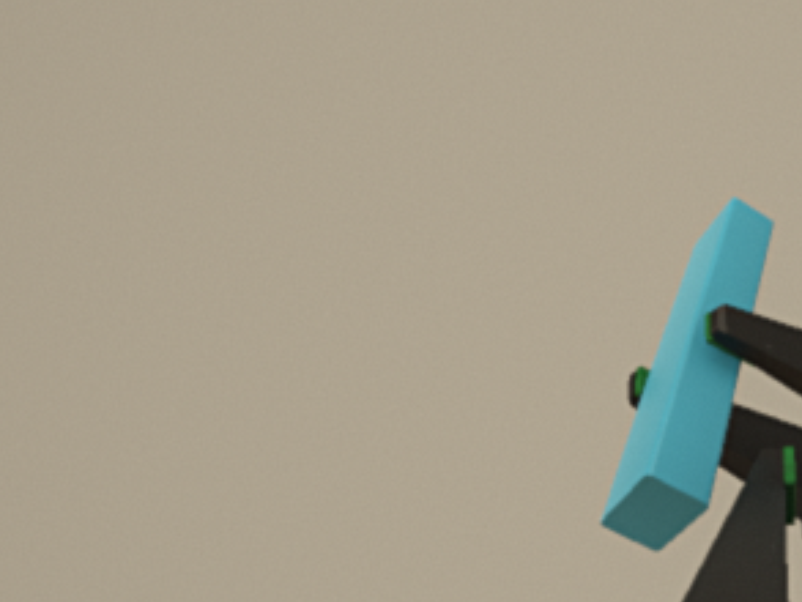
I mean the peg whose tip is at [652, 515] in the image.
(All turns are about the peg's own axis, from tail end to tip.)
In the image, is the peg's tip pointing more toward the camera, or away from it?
Toward
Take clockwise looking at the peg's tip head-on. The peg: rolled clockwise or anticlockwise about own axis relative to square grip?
Anticlockwise
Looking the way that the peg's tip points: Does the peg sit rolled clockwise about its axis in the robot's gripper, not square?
Yes
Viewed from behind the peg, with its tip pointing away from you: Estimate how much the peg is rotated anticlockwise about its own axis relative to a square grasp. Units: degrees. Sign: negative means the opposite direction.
-10
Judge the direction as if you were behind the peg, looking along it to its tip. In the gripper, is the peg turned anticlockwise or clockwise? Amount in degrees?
10 degrees clockwise
